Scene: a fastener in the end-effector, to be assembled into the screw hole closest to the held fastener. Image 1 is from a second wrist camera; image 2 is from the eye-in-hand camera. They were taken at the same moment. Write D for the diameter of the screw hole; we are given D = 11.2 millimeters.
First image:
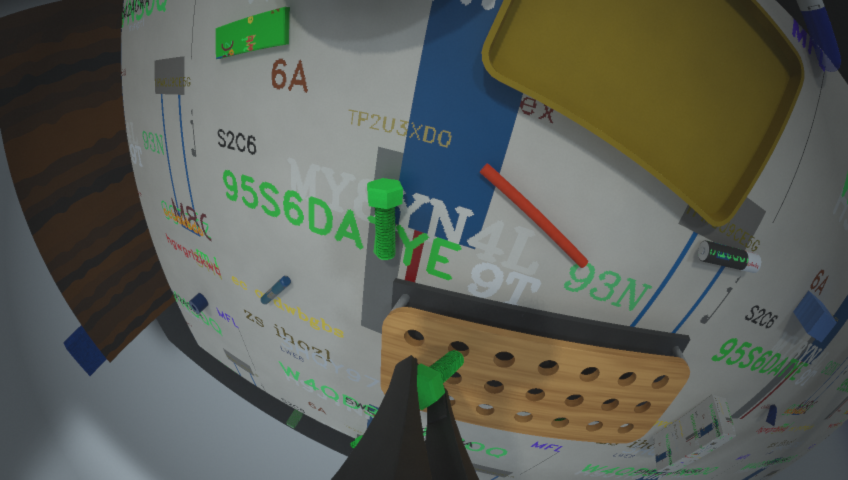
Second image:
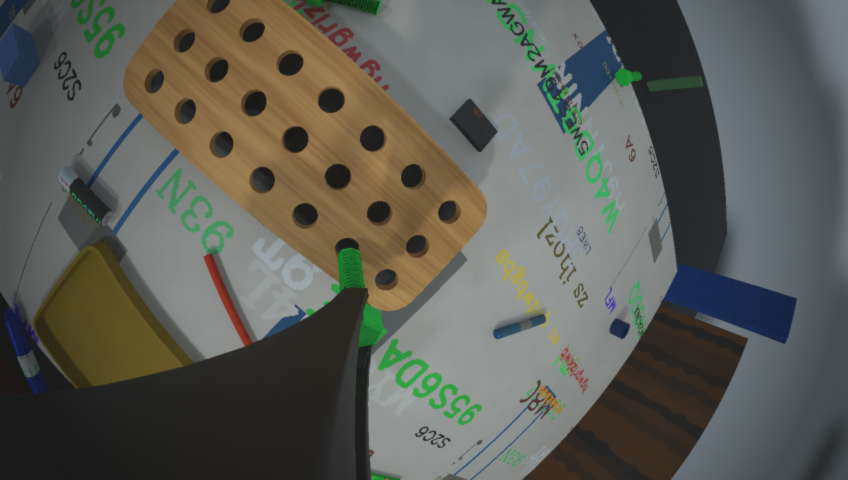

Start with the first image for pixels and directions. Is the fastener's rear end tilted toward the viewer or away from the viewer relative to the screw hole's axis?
Toward

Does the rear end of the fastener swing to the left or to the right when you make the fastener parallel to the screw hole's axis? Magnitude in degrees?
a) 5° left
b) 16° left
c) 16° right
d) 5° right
c
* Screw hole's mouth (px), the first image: (458, 349)
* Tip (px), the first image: (455, 359)
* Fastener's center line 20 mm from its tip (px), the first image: (437, 373)
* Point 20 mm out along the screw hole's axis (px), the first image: (450, 376)
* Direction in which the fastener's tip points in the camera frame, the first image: [0.48, 0.01, 0.88]
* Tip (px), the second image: (349, 255)
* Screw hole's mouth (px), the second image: (347, 249)
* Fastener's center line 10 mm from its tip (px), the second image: (350, 273)
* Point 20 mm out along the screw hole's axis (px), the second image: (349, 268)
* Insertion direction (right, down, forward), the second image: [-0.28, -0.32, 0.91]
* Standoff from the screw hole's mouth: 7.3 mm
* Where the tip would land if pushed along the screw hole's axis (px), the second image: (348, 249)
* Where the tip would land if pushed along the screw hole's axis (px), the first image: (458, 349)
